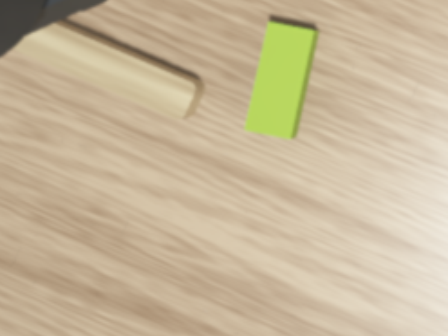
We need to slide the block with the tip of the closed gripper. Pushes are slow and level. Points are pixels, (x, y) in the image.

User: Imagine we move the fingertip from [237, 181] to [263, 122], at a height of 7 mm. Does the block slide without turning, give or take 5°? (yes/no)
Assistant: yes
